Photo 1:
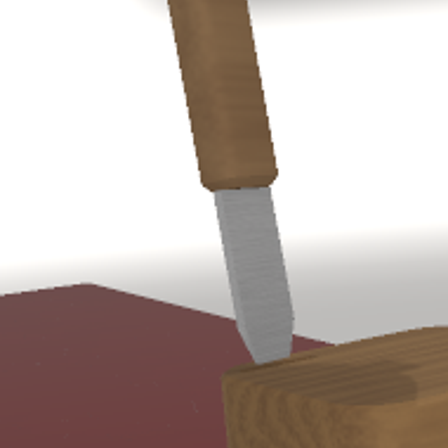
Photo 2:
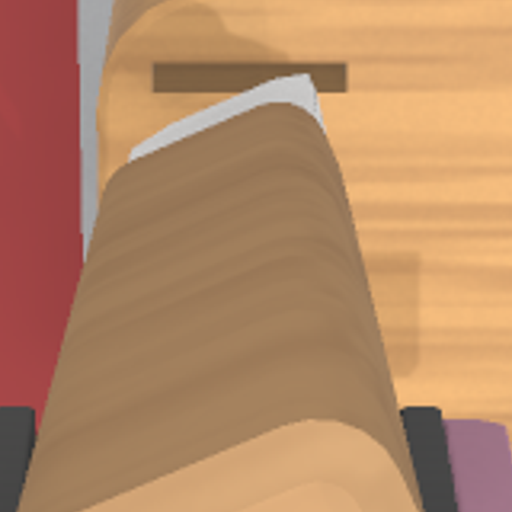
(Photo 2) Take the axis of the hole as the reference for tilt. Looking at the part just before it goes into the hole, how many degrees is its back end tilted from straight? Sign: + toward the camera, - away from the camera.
+9°

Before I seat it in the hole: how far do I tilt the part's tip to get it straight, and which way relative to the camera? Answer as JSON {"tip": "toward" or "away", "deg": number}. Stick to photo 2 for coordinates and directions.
{"tip": "toward", "deg": 9}

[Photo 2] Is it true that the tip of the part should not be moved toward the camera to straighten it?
No

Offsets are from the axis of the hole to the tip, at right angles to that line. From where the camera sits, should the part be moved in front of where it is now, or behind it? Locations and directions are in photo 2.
in front

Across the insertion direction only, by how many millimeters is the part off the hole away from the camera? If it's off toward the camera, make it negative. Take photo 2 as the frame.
+2 mm

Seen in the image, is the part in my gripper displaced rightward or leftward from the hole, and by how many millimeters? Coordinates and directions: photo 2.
Leftward, 3 mm

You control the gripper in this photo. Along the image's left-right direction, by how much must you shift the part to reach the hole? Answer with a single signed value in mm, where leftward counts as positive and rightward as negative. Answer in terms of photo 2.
-3 mm

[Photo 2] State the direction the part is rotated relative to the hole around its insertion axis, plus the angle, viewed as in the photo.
counterclockwise, 24°

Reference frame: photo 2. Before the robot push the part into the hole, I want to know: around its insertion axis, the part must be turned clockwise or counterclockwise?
Clockwise

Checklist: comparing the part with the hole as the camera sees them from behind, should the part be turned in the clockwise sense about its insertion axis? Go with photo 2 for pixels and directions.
Yes
